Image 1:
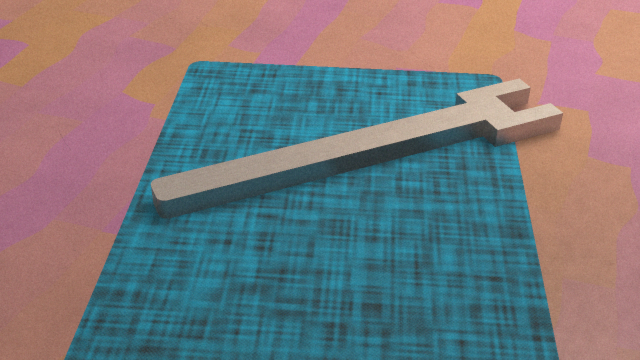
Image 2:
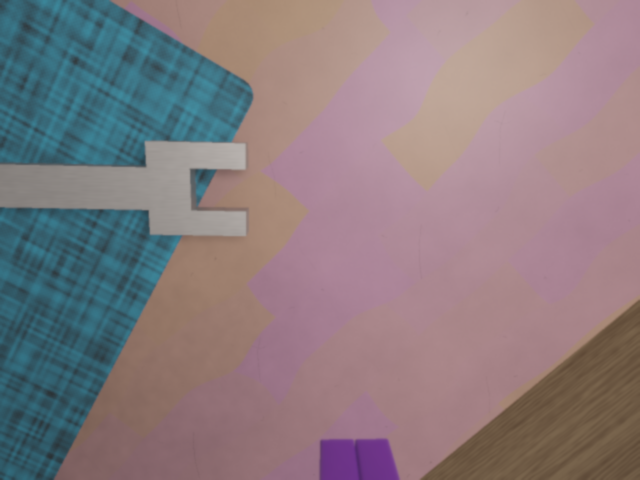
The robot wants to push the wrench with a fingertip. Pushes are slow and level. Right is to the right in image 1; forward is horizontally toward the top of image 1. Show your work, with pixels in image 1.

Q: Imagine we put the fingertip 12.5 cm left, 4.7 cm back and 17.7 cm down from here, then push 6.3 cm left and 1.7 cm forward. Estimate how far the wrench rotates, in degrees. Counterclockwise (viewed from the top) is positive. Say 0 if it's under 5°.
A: Center of mass: (381, 143)
Path: (446, 154) to (344, 138)
Looking along the push, its line passes 0.1 cm left of the center of mass.
That leaves almost no lever to turn it.
Answer: 0
